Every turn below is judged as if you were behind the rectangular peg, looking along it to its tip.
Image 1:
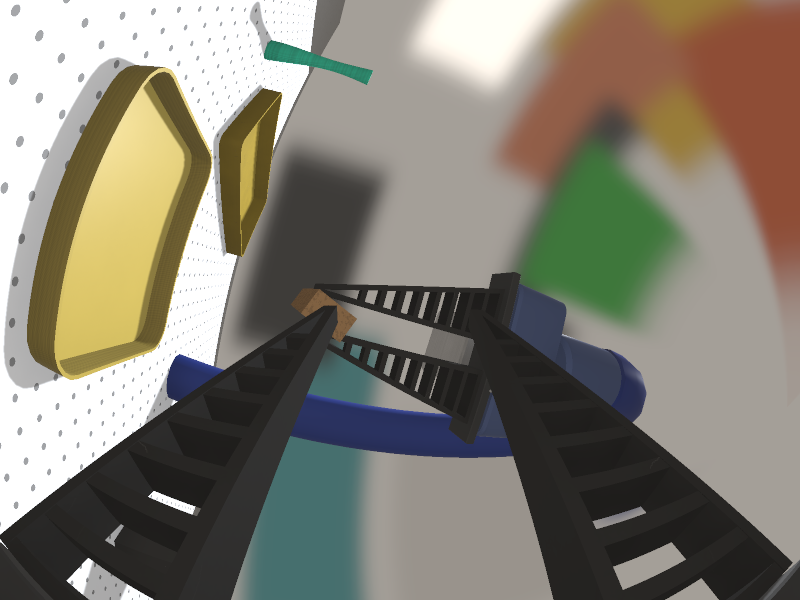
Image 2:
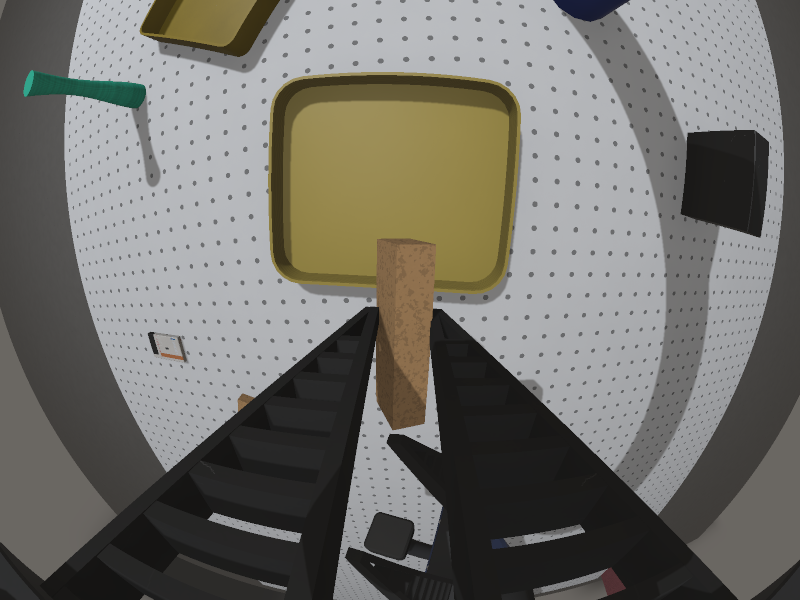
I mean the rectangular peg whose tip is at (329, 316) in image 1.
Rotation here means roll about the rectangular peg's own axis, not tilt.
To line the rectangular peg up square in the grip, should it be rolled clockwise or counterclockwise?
clockwise
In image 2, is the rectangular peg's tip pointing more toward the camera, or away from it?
away
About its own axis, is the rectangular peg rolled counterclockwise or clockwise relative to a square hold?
counterclockwise
